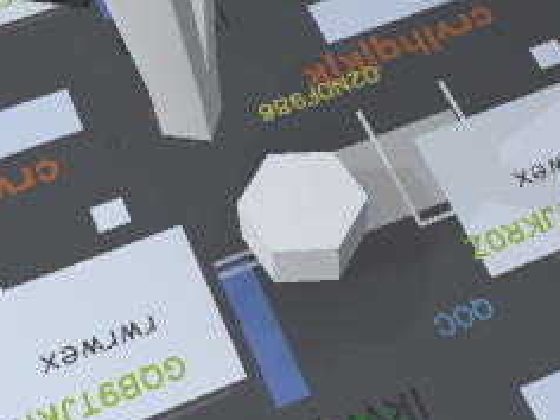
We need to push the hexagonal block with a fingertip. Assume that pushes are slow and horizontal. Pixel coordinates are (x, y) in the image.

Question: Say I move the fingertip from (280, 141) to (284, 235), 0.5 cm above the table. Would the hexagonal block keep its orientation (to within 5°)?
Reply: No.

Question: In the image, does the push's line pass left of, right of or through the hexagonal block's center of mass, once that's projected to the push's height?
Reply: Left of it

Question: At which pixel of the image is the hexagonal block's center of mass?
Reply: (303, 217)
